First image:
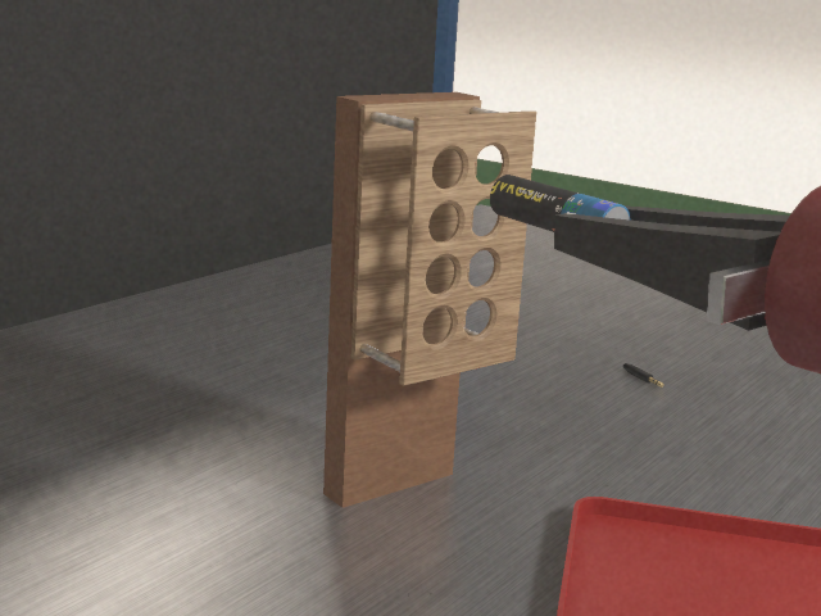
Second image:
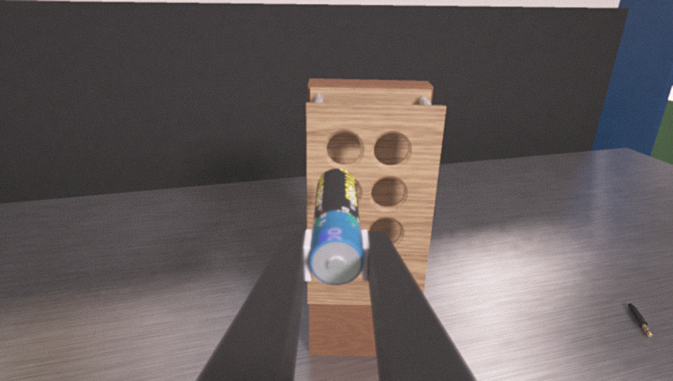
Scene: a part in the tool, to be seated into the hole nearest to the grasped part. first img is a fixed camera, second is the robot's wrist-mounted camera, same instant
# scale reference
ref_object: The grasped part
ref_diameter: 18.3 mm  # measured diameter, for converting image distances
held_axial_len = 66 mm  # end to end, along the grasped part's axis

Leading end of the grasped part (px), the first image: (504, 194)
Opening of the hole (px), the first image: (450, 169)
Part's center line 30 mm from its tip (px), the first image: (552, 208)
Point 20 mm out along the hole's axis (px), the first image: (478, 177)
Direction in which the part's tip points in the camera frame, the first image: [-0.61, -0.27, 0.75]
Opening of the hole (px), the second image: (343, 150)
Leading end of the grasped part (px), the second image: (336, 186)
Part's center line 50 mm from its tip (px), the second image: (336, 240)
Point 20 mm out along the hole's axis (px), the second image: (344, 162)
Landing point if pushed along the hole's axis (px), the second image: (336, 155)
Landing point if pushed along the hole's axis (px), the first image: (443, 177)

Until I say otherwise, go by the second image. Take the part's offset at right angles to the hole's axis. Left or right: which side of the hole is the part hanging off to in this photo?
left

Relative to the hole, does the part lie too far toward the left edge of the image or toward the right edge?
It lies too far toward the left edge.

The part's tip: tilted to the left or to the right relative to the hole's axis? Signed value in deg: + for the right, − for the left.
0

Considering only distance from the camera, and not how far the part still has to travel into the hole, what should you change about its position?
Move it closer to the camera

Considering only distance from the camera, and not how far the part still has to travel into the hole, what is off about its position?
It is too far from the camera

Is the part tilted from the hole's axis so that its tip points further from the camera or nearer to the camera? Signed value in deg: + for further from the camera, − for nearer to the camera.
0

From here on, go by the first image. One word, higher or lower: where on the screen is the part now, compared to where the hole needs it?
lower

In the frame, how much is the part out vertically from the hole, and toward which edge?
4 mm, toward the bottom edge
